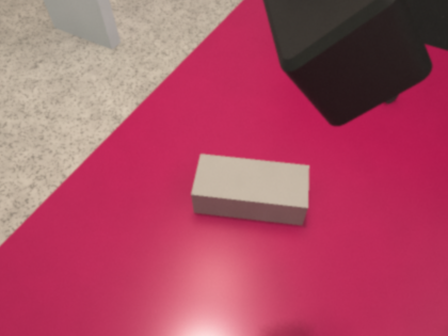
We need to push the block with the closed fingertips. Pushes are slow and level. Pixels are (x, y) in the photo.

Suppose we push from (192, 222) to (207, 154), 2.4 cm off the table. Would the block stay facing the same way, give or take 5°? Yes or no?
No
